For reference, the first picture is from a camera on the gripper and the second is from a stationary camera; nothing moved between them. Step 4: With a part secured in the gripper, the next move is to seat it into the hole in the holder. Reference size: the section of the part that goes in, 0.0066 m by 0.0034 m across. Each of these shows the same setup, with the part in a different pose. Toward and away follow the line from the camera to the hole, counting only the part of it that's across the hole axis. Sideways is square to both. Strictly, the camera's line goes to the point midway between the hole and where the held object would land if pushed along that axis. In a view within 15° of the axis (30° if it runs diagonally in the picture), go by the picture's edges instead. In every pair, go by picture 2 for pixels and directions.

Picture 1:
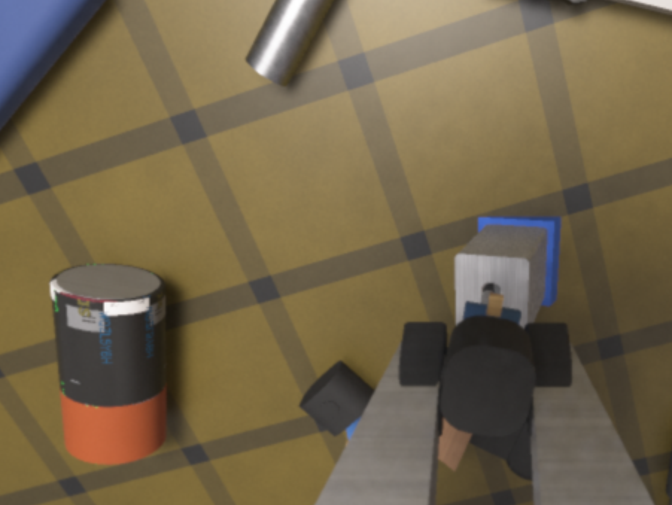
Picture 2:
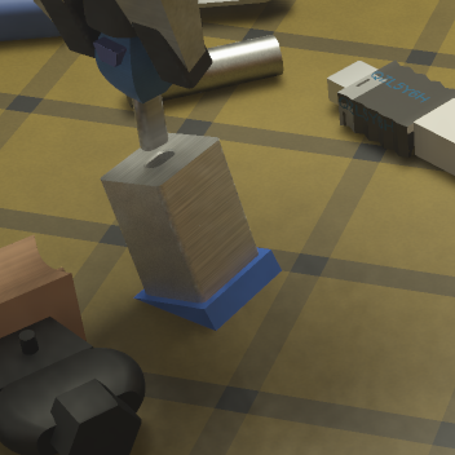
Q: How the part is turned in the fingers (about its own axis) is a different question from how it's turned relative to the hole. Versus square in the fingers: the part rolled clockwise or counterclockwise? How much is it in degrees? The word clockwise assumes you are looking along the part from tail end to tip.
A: Clockwise, 10°
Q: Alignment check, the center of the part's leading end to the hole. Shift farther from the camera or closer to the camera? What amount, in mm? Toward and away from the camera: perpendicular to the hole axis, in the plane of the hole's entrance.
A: Closer, 0.2 mm
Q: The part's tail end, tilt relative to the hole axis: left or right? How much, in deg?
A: Right, 9°

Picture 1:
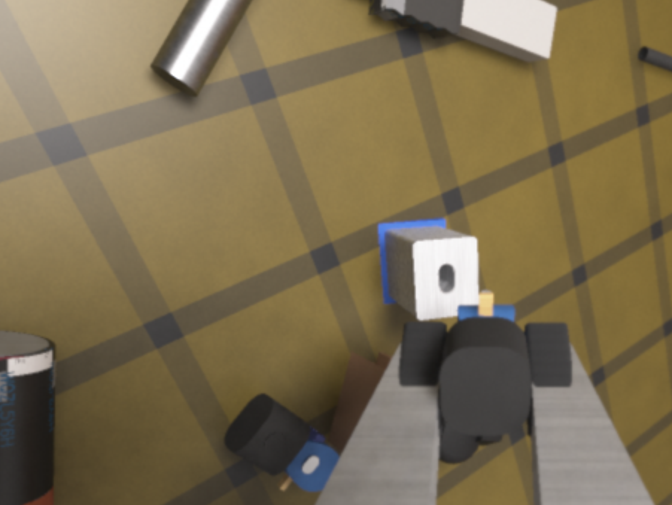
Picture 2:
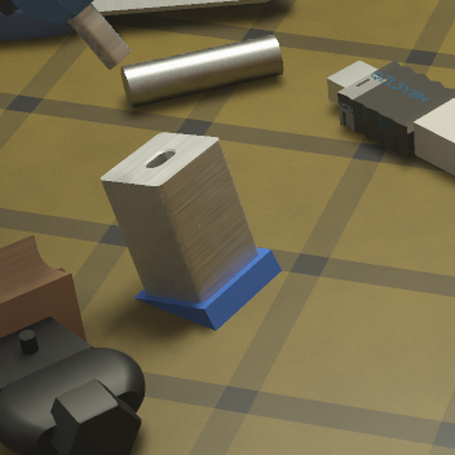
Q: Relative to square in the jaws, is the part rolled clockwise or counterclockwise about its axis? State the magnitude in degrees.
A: 0°
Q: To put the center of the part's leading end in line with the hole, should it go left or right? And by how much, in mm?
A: Right, 0.6 mm
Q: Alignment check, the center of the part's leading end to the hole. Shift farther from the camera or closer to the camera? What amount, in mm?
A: Farther, 1.7 mm
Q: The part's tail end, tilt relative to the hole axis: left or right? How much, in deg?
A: Left, 20°
